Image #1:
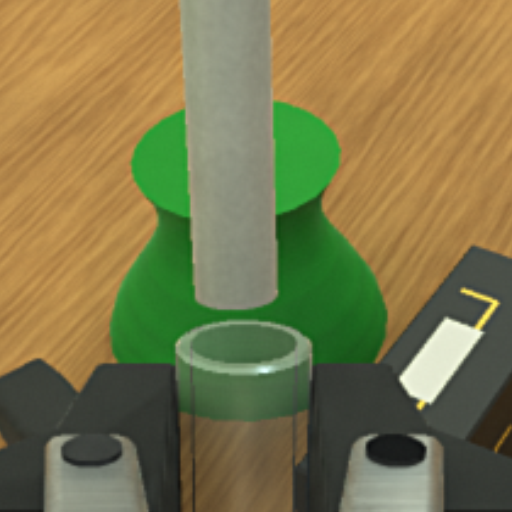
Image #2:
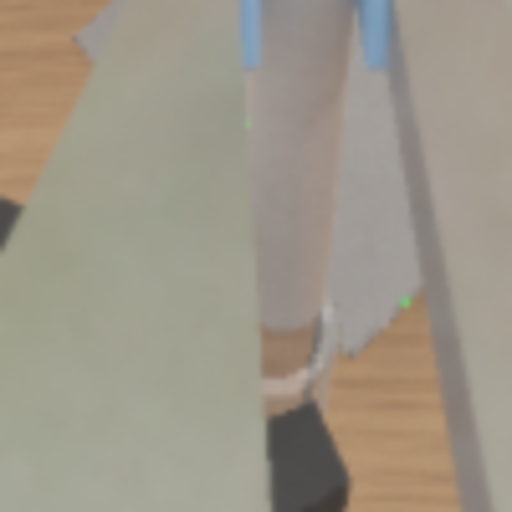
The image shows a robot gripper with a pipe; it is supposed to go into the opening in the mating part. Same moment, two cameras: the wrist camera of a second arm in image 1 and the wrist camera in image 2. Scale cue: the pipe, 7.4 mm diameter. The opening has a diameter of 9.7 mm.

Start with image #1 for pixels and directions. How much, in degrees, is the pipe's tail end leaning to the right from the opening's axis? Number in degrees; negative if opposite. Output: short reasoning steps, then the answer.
Tip at [236, 294]
20 mm back along its center line: [227, 70]
If it were straight, that would be at [235, 69]
The difference has a component of 8.0 px to the left
At about 11.99 px/mm, that's 8.0 / 11.99 = 0.7 mm
Its tail end leans asin(0.7 / 20) = 2° that way, so its tip points to the right
=> -2
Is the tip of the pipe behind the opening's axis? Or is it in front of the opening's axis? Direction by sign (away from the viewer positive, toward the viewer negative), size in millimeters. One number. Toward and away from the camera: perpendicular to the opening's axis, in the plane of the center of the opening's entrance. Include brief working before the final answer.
Image #1: tip at [236, 294], opening at [243, 343]
Image #2: tip at [283, 289], opening at [268, 324]
Let g be the gap along the axis, d the offset away from image #1's camera, and s the offset to the right in image #1
s ≈ -0.7 mm
In image #1 it looks 4.3 mm out along the axis: 0.93 g + 0.37 d = 4.3
In image #2 it looks 0.8 mm across the axis (right is positive): 0.85 d + 0.53 s = 0.8
Solving: g = 4.1 mm, d = 1.4 mm
=> 1.4
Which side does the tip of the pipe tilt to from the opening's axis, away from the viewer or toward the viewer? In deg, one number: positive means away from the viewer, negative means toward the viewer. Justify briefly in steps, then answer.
If it were straight, the pipe would be seen about 70° from end-on
It's seen about 69° from end-on
Its tail end leans 70 - 69 = 1° toward the viewer, so its tip points away from the viewer
=> 1
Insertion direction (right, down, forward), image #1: [0.00, 0.92, 0.39]
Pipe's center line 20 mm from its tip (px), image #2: [292, 163]
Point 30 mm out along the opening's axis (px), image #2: [295, 142]
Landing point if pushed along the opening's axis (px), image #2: [279, 312]
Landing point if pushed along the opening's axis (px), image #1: [236, 337]
